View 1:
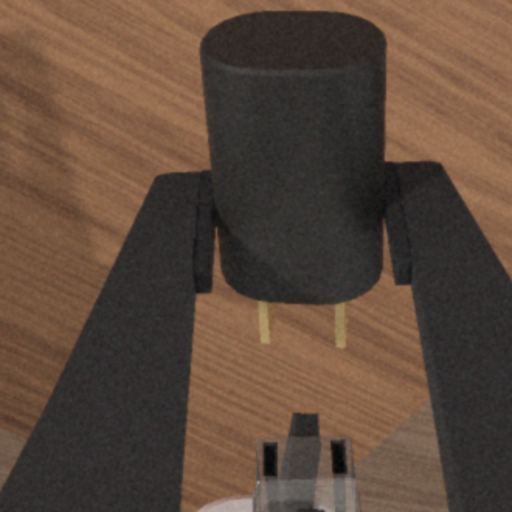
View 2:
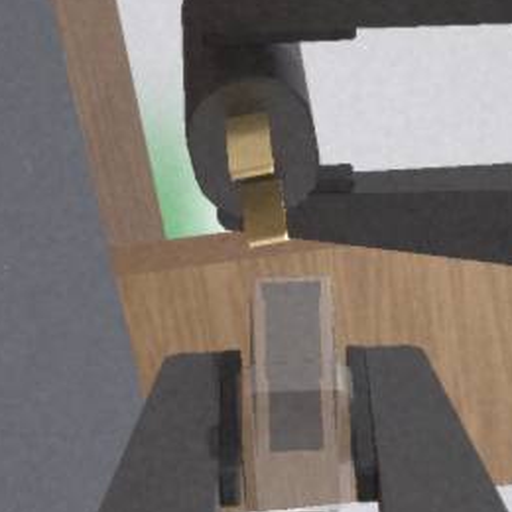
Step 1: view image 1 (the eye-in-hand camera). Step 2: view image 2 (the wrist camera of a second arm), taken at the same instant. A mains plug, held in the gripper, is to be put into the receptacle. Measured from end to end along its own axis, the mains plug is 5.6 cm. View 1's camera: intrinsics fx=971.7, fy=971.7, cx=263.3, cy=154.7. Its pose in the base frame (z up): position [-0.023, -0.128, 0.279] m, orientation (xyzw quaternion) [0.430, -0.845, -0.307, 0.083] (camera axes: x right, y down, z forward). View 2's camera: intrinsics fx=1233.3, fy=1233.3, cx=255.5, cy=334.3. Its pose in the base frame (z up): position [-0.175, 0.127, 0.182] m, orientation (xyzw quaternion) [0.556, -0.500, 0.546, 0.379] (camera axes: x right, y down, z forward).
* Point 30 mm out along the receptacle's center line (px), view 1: (298, 344)
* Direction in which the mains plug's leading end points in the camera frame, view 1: [0.05, 0.84, 0.54]
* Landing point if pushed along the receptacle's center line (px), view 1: (309, 438)

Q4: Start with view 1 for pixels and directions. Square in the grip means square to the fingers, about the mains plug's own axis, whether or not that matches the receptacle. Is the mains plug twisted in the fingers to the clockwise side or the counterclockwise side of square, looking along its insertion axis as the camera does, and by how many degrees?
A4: the clockwise side, 8 degrees

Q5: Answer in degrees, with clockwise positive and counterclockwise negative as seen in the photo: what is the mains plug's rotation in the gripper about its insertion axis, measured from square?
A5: +8°

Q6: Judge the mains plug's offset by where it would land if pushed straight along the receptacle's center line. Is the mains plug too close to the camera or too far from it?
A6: Too far

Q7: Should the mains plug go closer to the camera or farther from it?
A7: Closer
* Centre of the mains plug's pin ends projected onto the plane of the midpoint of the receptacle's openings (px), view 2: (260, 334)
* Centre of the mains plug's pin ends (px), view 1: (304, 334)
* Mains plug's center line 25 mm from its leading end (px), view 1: (299, 216)
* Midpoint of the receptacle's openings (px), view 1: (304, 457)
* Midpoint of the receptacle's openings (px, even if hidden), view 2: (292, 327)
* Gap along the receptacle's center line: 27.9 mm

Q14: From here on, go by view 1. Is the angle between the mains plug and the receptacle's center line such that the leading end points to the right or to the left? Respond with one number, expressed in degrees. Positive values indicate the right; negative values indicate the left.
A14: 0

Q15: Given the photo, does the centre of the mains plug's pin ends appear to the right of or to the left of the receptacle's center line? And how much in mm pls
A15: 1.1 mm right

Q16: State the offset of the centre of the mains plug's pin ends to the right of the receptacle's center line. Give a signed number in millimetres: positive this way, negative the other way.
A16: 1.1
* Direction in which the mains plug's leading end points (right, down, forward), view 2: [0.06, 0.66, -0.74]

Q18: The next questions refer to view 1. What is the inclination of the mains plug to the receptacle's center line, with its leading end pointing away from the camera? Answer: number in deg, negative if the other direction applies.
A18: -3

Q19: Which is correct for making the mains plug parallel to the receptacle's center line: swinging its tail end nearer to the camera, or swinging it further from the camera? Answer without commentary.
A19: Nearer
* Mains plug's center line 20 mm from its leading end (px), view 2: (251, 134)
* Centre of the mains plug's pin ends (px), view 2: (259, 208)
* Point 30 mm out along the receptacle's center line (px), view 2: (287, 192)

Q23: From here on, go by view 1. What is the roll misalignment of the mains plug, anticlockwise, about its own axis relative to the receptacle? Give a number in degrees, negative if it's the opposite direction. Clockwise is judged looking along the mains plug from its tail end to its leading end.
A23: -8

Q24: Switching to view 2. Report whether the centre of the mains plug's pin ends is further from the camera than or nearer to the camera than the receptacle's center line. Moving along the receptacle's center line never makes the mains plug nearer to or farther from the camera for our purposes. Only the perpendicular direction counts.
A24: Further
